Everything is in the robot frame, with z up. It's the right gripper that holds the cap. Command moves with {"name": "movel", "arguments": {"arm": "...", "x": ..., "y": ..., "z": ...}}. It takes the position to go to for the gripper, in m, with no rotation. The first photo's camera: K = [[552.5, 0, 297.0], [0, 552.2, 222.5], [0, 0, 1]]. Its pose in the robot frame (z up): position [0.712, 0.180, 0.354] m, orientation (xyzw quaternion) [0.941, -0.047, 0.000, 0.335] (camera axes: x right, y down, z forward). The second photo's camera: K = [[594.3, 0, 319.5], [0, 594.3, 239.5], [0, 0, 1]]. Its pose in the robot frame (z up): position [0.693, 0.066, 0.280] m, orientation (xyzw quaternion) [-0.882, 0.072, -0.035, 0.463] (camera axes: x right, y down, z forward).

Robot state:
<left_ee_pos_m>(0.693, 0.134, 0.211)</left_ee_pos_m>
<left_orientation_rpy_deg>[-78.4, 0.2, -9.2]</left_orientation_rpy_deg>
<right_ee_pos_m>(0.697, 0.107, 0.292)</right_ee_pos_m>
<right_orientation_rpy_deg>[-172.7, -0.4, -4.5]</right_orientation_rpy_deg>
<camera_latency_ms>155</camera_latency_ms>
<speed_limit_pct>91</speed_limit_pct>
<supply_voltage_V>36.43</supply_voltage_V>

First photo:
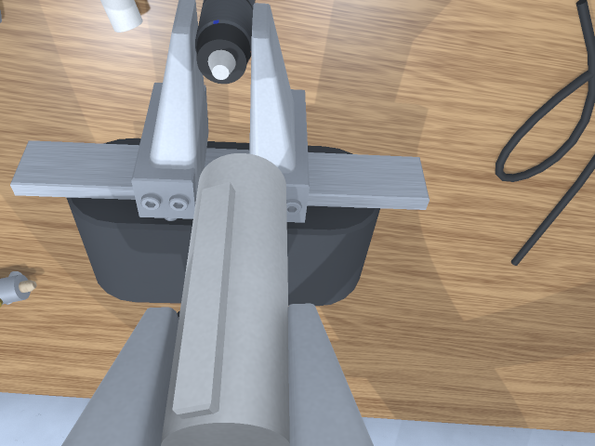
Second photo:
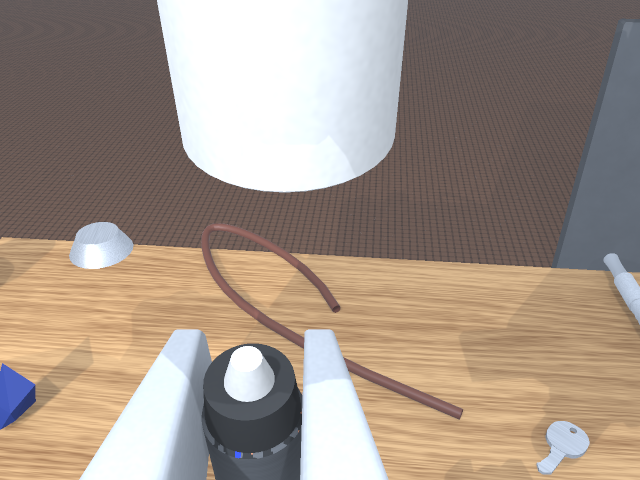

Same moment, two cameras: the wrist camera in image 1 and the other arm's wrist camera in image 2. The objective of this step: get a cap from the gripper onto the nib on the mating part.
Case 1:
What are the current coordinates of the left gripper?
(0.693, 0.134, 0.211)

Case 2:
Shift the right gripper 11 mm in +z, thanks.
{"name": "movel", "arguments": {"arm": "right", "x": 0.697, "y": 0.107, "z": 0.303}}
